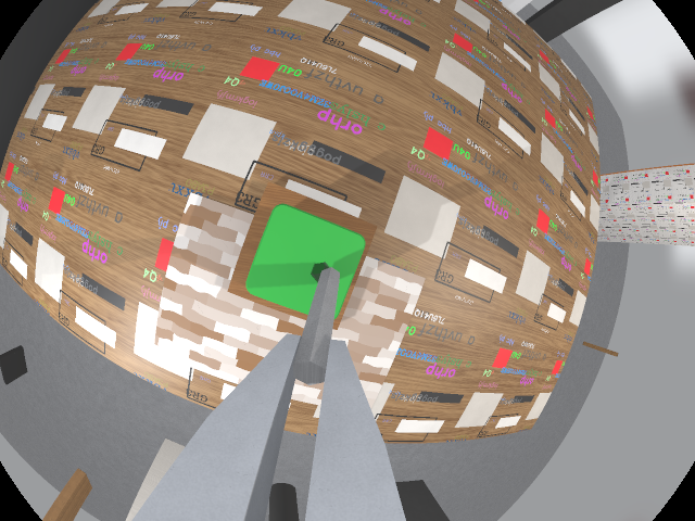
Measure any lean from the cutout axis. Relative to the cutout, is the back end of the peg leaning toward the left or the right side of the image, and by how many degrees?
Toward the left side, 14 degrees

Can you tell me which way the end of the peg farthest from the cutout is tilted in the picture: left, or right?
Left

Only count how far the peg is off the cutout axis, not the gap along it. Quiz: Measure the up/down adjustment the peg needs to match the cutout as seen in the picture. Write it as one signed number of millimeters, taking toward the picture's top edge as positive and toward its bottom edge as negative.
+2.9 mm

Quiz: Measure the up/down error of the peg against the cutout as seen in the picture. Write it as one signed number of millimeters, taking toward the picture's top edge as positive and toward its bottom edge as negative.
-2.9 mm

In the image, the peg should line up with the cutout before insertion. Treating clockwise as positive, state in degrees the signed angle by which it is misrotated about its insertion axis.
-17°

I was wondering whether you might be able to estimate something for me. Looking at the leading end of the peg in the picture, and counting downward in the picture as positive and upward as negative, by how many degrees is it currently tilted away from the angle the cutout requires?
-17°

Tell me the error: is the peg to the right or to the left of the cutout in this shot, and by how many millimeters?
To the right, 5.8 millimeters

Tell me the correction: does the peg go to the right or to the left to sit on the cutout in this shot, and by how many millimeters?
To the left, 5.8 millimeters
